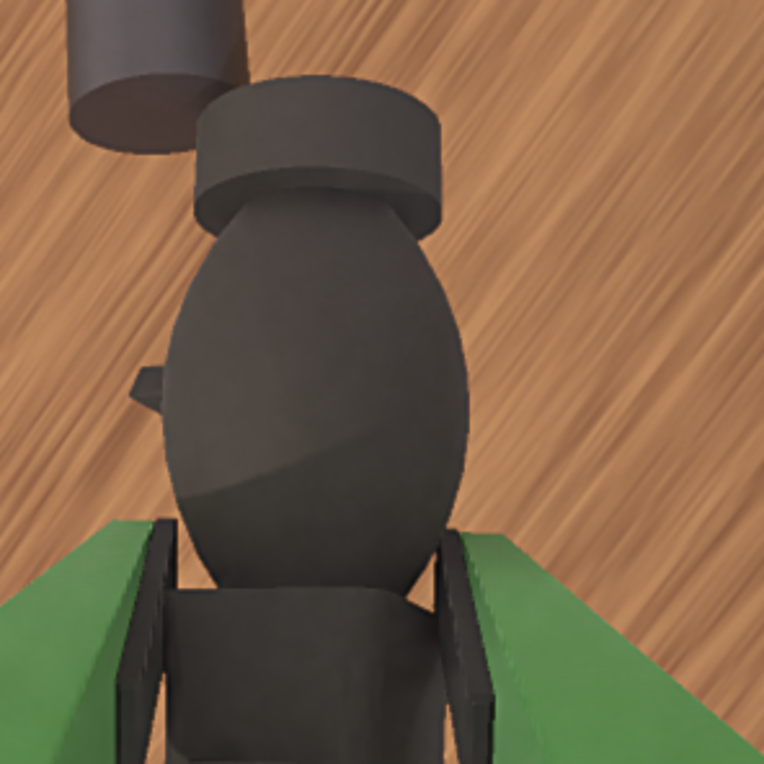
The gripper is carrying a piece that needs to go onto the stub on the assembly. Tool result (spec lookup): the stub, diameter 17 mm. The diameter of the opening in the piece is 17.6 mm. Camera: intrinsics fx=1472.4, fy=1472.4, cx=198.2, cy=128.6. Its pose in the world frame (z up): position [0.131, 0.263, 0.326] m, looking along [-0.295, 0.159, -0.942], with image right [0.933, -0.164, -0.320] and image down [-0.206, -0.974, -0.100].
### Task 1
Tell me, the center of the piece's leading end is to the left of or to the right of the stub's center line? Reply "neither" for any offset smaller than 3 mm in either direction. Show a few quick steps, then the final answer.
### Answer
Leading end at [318, 128], stub at [160, 116]
Gap along the axis ≈ 2.7 mm
Pushed straight on, it lands at [315, 102]
Its miss has a component of 155.3 px to the right
Scale that way ≈ 10.9 px/mm
Offset = 155.3 / 10.9 = 14.2 mm
Final answer: right
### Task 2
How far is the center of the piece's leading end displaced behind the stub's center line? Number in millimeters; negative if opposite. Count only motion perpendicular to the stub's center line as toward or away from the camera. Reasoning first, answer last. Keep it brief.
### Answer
Leading end at [318, 128], stub at [160, 116]
Gap along the axis ≈ 2.7 mm
Pushed straight on, it lands at [315, 102]
Its miss has a component of 1.4 px toward the viewer
Scale that way ≈ 4.81 px/mm
Offset = 1.4 / 4.81 = 0.3 mm
Final answer: -0.3
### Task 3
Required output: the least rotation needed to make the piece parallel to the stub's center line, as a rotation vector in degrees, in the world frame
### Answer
[1, 2, 6]
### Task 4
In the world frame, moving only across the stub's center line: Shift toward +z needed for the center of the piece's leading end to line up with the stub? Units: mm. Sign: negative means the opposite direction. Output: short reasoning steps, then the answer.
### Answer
Move to the right ≈ -14.3 mm, along [0.95, -0.09, -0.28]
Move away from the viewer ≈ 0.3 mm, along [-0.30, -0.28, -0.91]
z: -14.3 × -0.28 + 0.3 × -0.91 = 3.7 mm
Final answer: 3.7
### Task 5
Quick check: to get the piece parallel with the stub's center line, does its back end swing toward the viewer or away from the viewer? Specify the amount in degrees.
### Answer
0°
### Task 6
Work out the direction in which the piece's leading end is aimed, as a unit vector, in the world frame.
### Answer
[0.11, 0.94, -0.32]
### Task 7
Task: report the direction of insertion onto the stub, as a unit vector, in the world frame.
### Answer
[0.00, 0.95, -0.30]
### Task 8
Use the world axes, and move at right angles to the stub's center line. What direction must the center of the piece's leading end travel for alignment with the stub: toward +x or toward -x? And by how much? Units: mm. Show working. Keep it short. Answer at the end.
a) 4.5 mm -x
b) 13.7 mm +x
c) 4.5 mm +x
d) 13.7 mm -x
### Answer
Move to the right ≈ -14.3 mm, along [0.95, -0.09, -0.28]
Move away from the viewer ≈ 0.3 mm, along [-0.30, -0.28, -0.91]
x: -14.3 × 0.95 + 0.3 × -0.3 = -13.7 mm
Final answer: d
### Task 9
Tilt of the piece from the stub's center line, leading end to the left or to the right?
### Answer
right
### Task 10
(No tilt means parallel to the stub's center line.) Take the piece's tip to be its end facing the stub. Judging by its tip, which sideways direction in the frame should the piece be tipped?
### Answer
Left
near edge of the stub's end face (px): [152, 73]
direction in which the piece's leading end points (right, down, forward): [0.05, -0.91, 0.42]
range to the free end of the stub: 13.6 cm
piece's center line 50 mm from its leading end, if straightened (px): [382, 719]
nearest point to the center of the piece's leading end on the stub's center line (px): [162, 142]
